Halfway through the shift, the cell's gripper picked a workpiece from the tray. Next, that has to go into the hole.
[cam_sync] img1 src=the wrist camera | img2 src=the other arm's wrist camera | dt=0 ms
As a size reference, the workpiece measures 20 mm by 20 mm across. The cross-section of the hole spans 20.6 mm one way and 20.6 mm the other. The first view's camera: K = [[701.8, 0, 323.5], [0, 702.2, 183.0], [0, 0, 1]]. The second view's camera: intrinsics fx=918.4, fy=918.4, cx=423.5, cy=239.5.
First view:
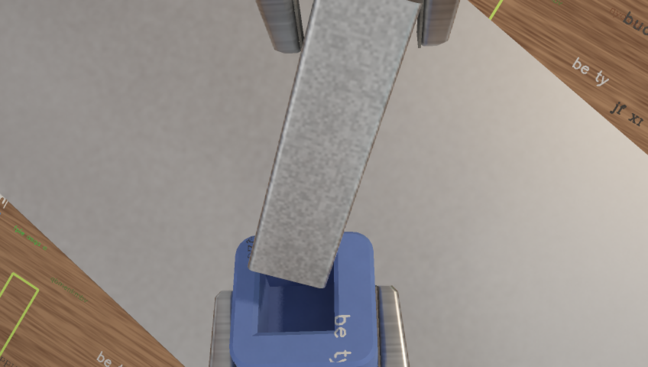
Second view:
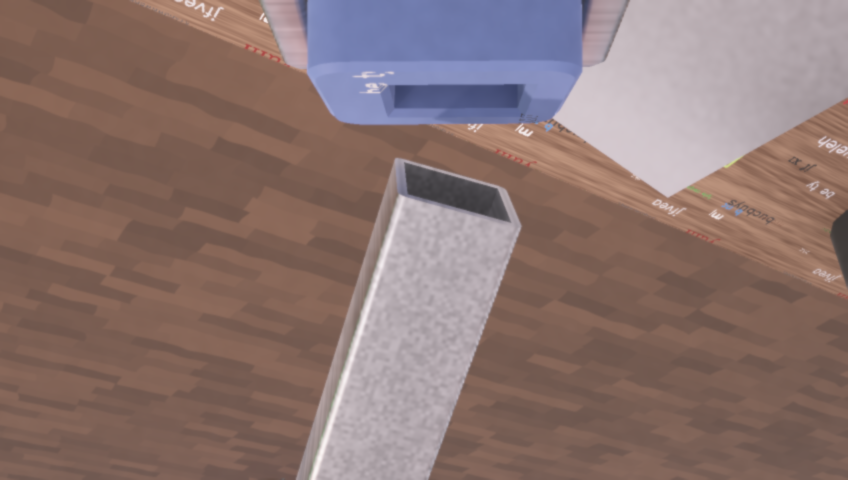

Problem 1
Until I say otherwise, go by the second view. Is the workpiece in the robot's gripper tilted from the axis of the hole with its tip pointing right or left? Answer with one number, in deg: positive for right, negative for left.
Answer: 18
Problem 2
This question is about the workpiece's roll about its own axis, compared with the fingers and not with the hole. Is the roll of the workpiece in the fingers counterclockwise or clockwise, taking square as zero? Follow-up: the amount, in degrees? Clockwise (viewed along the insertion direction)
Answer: 4 deg clockwise
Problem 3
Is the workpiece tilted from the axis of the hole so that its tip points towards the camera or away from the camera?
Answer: towards
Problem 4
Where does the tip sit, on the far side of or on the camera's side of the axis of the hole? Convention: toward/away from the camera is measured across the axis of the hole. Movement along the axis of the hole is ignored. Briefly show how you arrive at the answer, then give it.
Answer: The second view: tip at (455, 191), hole at (456, 102)
The first view: tip at (291, 253), hole at (296, 293)
Let g be the gap along the axis, d the offset away from the second view's camera, and s the offset to the right in the second view
s ≈ -0.3 mm
In the second view it looks 14.2 mm out along the axis: 0.98 g + 0.22 d = 14.2
In the first view it looks 10.0 mm out along the axis: 0.38 g + 0.89 d + 0.24 s = 10.0
Solving: g = 13.2 mm, d = 5.7 mm
=> far side
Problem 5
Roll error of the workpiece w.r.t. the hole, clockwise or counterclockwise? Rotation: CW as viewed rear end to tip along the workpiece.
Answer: clockwise
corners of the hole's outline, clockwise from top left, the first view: (259, 259), (333, 257), (334, 329), (256, 331)
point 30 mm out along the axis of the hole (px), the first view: (282, 245)
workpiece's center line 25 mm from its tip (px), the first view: (314, 176)
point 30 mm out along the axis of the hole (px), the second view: (457, 294)
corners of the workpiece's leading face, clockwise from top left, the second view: (394, 156), (505, 188), (522, 229), (397, 194)
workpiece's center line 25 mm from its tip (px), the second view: (410, 324)
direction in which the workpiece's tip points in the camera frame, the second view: [0.30, -0.89, -0.34]
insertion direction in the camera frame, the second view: [0.00, -1.00, 0.07]
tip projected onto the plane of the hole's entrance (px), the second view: (455, 109)
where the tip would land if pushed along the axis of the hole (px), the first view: (297, 273)
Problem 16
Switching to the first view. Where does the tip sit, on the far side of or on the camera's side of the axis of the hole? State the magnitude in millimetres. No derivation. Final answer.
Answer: 5.4 mm to the far side
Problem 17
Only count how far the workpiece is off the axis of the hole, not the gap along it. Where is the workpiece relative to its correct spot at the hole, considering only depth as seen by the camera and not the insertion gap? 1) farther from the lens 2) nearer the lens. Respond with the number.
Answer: 1
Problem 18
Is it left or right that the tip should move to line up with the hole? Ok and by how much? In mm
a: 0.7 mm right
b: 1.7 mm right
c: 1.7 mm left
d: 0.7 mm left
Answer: c
